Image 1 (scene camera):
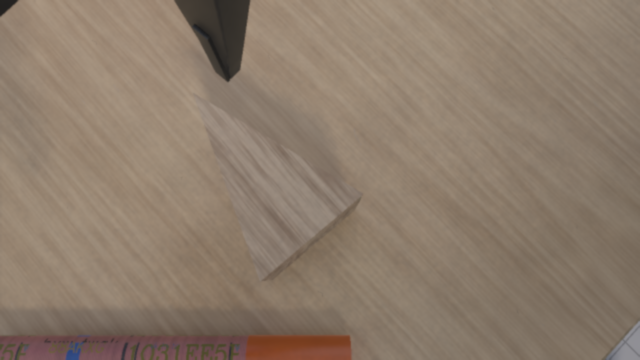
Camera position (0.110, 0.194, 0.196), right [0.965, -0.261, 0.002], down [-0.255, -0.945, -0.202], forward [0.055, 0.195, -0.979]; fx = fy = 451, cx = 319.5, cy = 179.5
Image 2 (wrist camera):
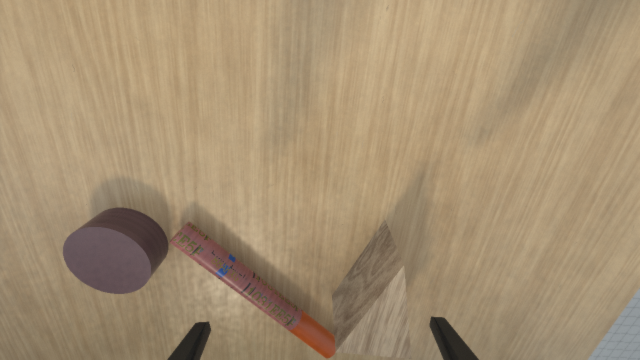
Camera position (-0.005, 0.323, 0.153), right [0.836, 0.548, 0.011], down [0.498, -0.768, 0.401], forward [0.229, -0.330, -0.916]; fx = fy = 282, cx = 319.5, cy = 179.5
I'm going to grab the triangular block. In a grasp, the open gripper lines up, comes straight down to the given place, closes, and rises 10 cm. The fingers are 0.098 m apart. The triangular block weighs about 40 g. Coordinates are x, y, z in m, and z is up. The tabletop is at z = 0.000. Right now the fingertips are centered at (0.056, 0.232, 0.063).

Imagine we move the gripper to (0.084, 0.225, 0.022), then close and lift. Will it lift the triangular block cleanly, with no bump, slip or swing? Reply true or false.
true

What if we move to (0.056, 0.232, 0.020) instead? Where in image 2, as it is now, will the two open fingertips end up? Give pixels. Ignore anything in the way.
(235, 260) and (402, 257)

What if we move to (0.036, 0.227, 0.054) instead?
(172, 297) and (381, 293)

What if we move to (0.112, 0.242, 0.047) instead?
(326, 327) and (509, 323)

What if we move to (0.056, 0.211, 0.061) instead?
(193, 348) and (397, 343)

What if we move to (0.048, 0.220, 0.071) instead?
(175, 350) and (402, 345)

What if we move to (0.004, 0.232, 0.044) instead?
(121, 246) and (331, 242)
